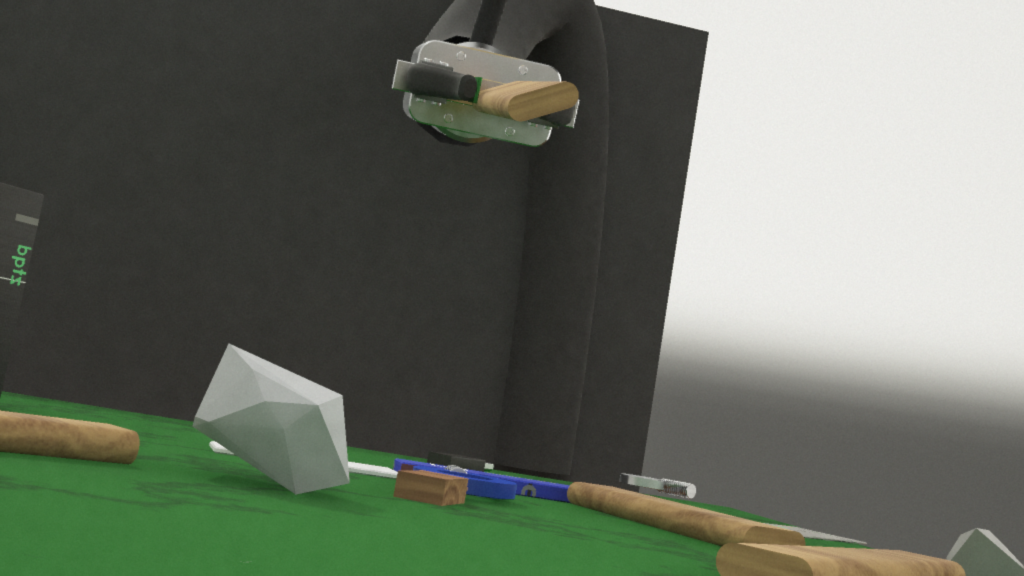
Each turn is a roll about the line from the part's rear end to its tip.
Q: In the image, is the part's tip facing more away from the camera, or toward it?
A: toward
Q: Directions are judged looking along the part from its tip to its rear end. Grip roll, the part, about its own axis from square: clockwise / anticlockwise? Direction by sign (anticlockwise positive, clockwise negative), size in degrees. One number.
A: +28
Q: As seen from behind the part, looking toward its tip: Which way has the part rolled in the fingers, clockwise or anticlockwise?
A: clockwise
